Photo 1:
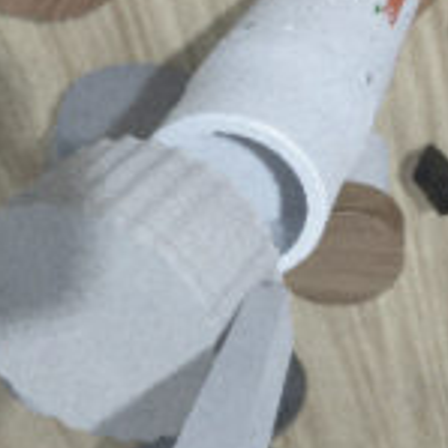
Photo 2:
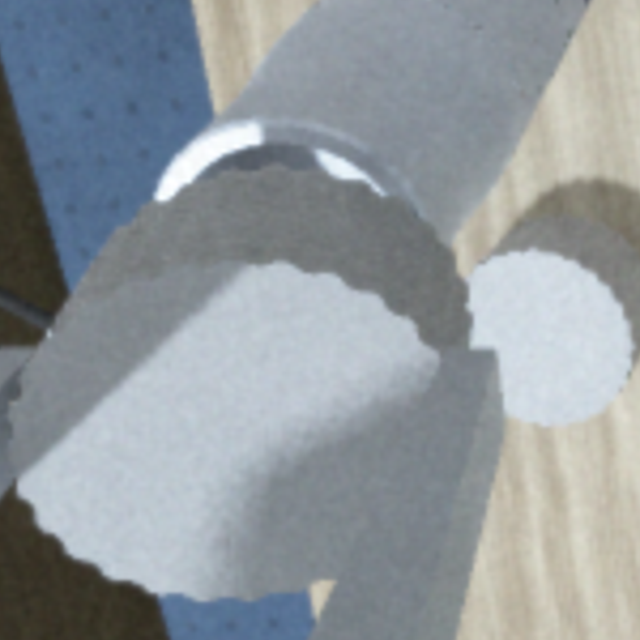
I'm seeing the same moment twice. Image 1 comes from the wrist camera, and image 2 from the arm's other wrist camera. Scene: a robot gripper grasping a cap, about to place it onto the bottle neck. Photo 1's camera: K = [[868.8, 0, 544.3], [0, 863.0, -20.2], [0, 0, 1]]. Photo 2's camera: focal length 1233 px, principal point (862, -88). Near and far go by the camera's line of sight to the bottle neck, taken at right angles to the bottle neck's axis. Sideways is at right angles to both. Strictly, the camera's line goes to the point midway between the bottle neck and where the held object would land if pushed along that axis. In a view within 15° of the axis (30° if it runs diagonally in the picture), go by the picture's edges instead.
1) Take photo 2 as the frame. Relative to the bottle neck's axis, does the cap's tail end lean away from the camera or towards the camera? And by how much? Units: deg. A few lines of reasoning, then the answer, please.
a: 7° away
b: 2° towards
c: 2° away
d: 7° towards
If it were straight, the cap would be seen about 44° from end-on
It's seen about 37° from end-on
Its tail end leans 44 - 37 = 7° towards the camera, so its leading end points away from the camera
So: d
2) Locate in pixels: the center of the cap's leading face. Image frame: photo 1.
(162, 250)
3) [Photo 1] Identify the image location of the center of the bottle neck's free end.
(226, 203)
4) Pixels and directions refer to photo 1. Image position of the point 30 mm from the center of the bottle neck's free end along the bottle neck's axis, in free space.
(153, 324)
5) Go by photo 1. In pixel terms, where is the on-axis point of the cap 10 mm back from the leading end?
(121, 292)
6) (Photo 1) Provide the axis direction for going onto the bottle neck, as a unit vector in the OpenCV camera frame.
[0.00, -0.33, 0.94]
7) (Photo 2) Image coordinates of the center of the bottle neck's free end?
(292, 243)
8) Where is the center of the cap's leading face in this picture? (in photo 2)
(282, 327)
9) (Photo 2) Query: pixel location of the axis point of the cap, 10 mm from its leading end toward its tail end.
(260, 386)
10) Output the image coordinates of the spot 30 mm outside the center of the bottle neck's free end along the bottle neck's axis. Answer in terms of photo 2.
(162, 418)
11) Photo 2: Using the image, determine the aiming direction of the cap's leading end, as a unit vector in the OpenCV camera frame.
[-0.21, -0.31, 0.93]
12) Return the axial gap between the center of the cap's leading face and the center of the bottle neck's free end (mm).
14.5
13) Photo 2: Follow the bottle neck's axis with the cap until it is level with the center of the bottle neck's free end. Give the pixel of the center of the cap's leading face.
(334, 250)
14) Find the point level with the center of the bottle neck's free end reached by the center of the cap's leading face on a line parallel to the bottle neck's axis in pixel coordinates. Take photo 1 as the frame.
(197, 198)
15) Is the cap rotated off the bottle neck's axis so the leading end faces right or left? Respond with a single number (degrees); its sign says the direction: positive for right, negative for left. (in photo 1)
10
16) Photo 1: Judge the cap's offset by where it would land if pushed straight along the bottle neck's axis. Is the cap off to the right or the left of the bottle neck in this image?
The left
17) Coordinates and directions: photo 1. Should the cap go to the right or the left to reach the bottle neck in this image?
The right
